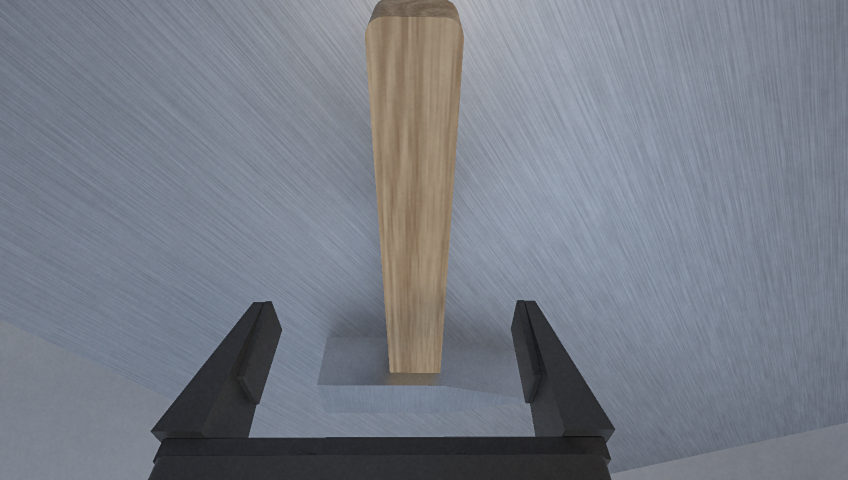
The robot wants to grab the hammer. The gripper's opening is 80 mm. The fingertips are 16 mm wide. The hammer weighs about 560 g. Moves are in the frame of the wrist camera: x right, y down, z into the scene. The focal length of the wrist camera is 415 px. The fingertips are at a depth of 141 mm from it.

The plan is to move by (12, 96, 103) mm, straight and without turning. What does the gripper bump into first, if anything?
Nothing
